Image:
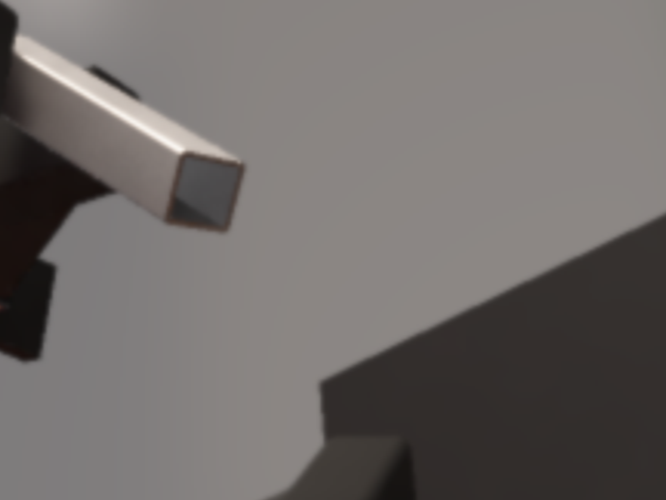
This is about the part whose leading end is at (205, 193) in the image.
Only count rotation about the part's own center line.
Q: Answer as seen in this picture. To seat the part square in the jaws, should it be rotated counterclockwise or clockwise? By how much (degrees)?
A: Clockwise, 19°
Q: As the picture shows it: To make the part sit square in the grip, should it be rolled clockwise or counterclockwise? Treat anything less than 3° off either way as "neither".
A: Clockwise
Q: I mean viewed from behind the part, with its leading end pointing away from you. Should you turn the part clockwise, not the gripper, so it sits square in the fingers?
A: No
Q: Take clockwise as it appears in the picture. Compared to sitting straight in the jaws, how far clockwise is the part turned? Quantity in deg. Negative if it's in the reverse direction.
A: -19
